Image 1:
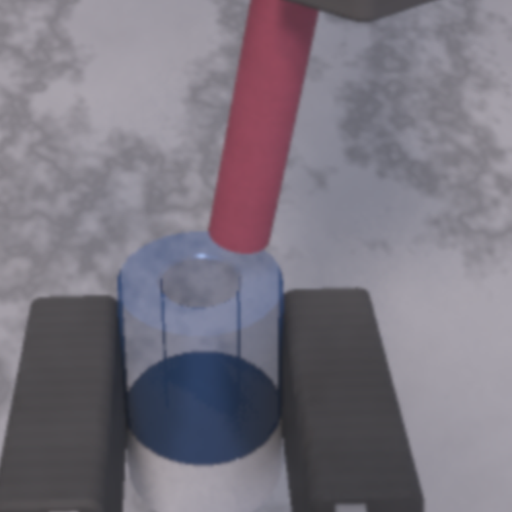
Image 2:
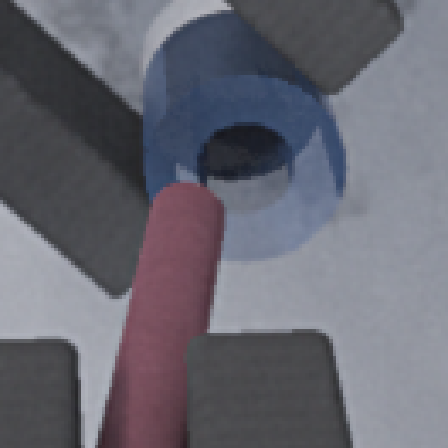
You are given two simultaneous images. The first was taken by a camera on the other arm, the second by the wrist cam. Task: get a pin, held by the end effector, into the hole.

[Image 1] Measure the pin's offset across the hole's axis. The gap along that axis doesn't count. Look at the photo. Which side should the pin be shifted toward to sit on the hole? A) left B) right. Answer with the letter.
A

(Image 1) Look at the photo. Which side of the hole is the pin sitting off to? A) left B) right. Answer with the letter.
B

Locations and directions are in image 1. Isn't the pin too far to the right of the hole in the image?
Yes

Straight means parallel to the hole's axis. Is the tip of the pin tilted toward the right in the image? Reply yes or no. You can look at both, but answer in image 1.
no

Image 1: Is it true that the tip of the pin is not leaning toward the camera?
Yes

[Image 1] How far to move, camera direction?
4 mm away from the camera.

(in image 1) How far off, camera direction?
4 mm too close to the camera.

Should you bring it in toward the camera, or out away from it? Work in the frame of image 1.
Out away from it
